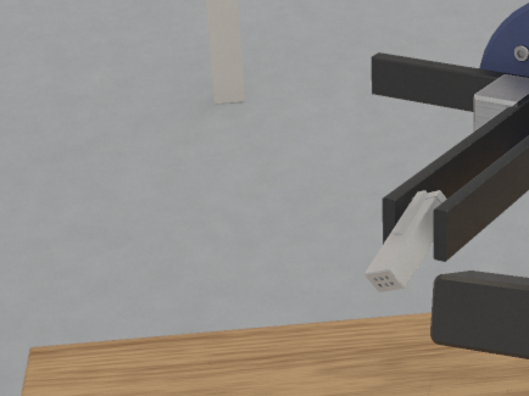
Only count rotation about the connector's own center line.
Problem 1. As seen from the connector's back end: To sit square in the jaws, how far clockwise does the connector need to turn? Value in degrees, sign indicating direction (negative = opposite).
-28
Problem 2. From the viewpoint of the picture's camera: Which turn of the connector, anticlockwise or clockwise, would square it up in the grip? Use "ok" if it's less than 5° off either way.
Clockwise
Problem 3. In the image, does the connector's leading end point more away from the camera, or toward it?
Toward
